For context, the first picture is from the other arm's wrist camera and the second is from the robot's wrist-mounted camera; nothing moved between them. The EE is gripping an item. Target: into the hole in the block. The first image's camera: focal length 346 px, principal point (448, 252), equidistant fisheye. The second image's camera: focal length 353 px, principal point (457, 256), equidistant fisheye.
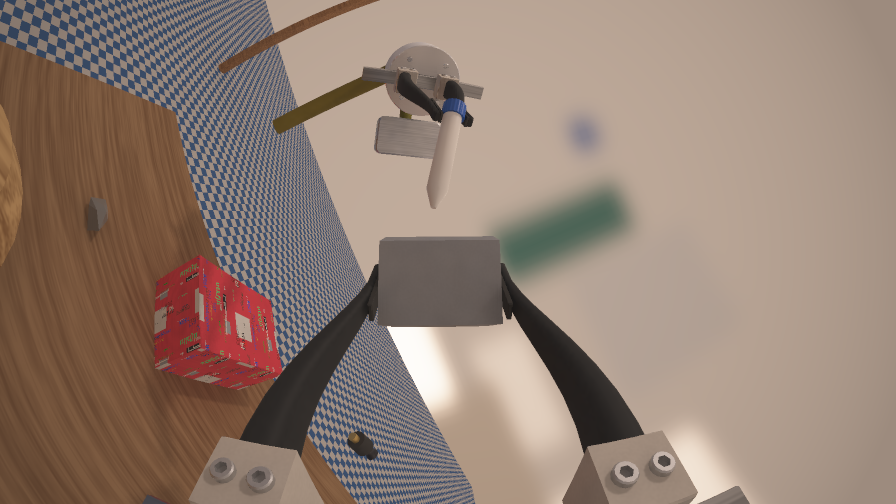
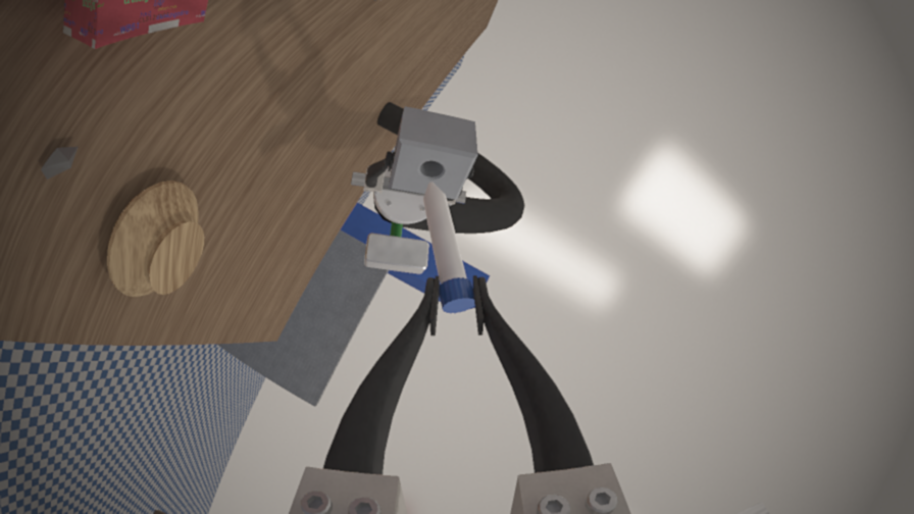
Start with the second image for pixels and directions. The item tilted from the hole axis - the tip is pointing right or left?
Left

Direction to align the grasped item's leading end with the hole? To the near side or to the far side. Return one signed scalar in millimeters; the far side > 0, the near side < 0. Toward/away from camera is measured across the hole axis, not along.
16.1

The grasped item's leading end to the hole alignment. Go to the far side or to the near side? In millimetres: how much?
Far side, 16.1 mm

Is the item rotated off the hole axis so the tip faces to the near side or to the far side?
Far side

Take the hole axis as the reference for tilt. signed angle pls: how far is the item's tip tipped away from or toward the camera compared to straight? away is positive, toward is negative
+1.6°

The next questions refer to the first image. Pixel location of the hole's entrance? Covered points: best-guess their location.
(439, 249)

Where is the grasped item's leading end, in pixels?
(433, 207)

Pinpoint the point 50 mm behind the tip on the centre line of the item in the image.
(449, 131)

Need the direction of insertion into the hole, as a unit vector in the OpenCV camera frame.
[0.01, 0.97, -0.23]

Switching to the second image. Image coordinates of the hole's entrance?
(431, 170)

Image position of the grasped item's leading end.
(431, 183)

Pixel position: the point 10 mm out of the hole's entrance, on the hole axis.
(430, 182)

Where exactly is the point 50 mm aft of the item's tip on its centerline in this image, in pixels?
(449, 264)

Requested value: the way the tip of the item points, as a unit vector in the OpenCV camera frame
[-0.20, -0.83, 0.52]

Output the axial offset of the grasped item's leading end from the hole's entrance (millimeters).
26.3 mm

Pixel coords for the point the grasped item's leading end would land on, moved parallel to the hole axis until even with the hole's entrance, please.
(432, 150)

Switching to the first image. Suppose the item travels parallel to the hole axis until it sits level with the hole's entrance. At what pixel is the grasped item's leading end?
(433, 257)
